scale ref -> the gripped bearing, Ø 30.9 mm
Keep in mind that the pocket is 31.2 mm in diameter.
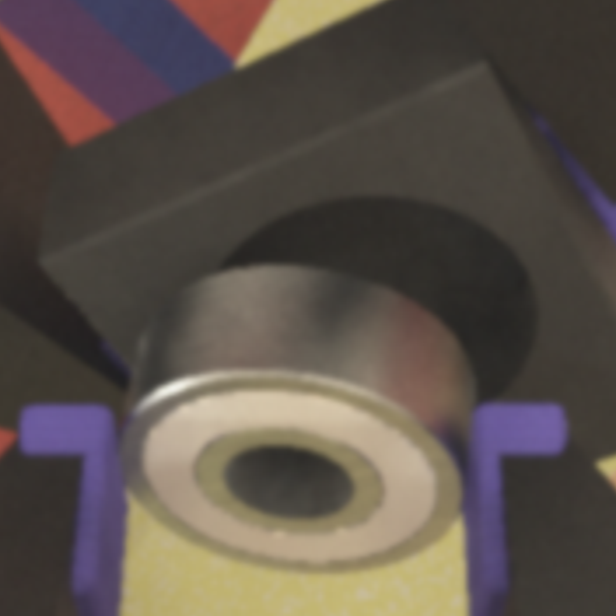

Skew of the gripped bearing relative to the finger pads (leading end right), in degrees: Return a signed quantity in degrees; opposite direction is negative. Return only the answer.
+7

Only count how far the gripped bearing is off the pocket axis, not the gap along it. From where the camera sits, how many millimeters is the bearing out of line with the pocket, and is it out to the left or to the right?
6 mm, to the left

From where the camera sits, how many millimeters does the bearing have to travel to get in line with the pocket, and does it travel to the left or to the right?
6 mm, to the right

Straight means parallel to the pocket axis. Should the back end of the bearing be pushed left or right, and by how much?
Right, 8°

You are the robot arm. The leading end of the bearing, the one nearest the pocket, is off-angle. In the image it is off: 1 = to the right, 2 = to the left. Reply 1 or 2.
1

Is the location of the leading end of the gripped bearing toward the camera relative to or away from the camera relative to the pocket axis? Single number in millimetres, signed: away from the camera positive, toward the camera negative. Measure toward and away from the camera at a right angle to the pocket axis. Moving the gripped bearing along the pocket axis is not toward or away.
+2

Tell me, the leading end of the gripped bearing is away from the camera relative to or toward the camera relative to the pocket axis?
Away

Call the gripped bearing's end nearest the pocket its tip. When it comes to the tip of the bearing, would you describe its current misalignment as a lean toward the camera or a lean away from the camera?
Toward

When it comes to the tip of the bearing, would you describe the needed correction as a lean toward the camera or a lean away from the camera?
Away

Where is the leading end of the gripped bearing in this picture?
(305, 380)

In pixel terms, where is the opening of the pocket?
(369, 329)

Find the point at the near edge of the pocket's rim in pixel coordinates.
(369, 195)

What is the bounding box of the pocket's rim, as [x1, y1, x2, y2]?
[202, 196, 538, 443]

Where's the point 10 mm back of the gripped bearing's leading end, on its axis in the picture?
(290, 470)

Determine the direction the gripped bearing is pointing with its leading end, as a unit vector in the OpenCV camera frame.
[0.13, -0.83, 0.54]

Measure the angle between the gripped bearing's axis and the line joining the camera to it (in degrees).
53

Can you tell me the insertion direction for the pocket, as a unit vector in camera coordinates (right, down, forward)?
[0.01, -0.76, 0.65]

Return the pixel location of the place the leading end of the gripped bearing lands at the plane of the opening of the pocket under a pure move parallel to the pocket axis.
(305, 345)
